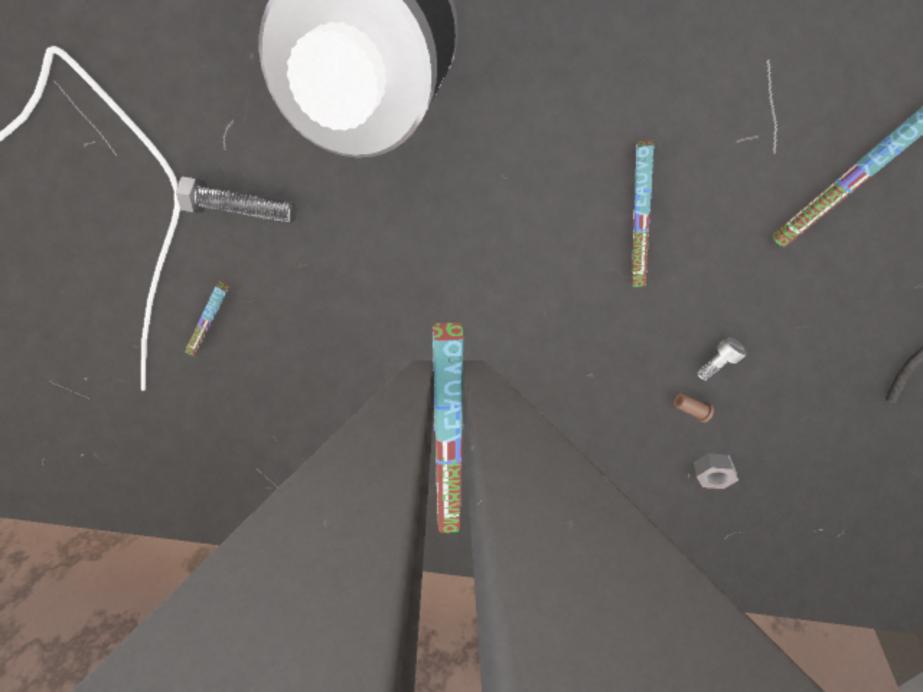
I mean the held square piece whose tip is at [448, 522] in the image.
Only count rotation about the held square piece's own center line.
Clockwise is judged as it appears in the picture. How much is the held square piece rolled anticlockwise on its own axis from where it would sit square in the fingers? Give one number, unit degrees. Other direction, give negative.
5.7

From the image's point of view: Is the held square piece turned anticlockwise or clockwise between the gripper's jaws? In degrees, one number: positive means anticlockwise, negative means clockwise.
5.7

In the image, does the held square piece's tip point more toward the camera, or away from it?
Away
